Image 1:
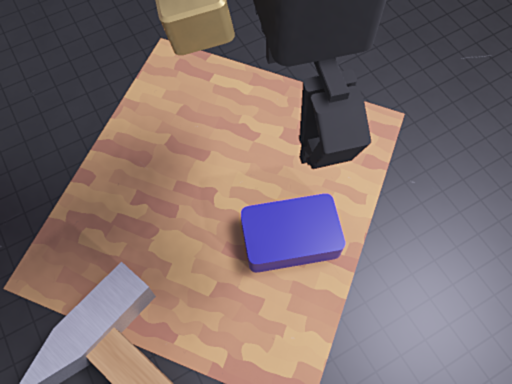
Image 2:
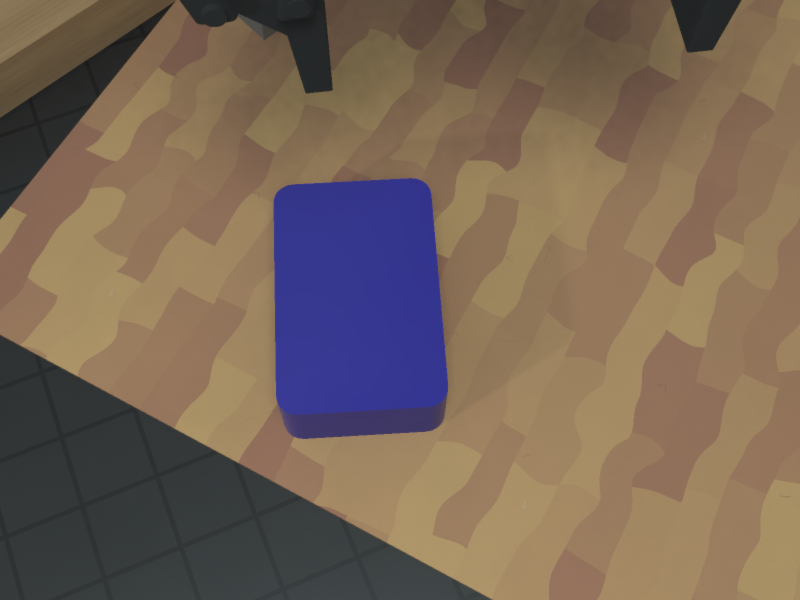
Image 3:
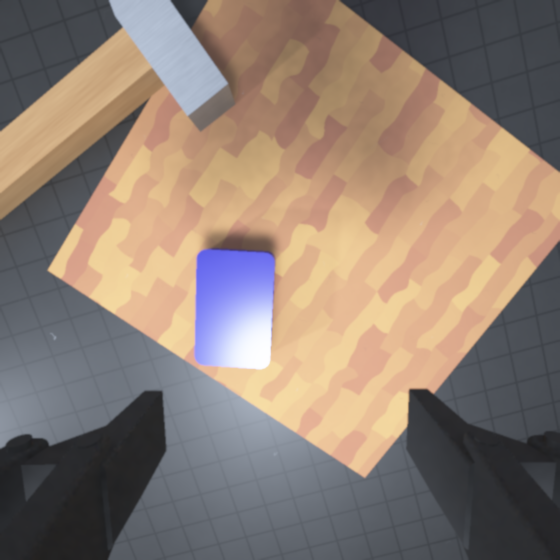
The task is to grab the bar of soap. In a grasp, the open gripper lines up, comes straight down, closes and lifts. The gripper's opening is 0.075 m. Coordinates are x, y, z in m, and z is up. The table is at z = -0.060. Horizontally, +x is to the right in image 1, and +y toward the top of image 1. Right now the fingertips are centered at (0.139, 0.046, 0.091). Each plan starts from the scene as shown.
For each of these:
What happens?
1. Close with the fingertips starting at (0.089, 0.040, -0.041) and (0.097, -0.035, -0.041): A finger catches its edge, and pushes it aside.
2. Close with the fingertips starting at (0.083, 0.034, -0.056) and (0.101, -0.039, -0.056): A finger catches its edge, and pushes it aside.
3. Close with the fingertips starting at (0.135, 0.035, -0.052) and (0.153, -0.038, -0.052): A finger hits the bar of soap on the way in.
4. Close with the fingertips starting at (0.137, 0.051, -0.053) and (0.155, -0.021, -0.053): It's held firmly, and lifts cleanly.
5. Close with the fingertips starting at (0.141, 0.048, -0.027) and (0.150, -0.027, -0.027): The fingers miss it, and close on air.
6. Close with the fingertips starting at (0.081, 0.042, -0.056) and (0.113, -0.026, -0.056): It slips out as the fingers close.
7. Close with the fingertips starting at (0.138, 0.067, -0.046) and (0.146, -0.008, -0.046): A finger hits the bar of soap on the way in.
